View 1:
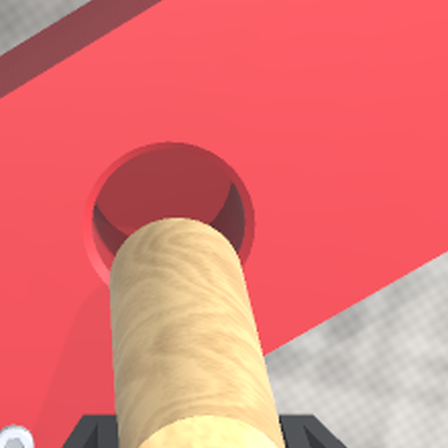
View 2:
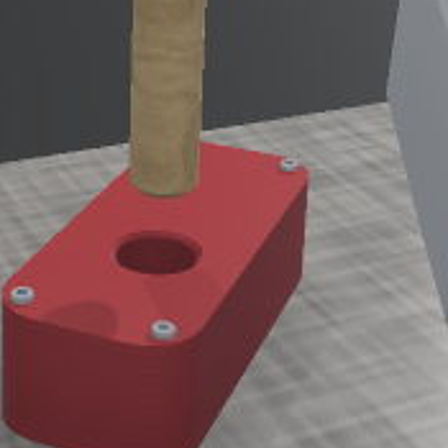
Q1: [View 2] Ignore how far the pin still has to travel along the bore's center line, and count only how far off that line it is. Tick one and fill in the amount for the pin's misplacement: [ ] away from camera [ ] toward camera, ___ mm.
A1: Toward camera, 1.0 mm

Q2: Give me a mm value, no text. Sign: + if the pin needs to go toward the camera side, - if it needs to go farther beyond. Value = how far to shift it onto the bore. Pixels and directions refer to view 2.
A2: -1.0

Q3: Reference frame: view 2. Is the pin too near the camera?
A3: Yes

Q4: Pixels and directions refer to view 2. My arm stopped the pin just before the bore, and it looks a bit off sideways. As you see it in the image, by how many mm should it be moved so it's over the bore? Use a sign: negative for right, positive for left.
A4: +0.9 mm
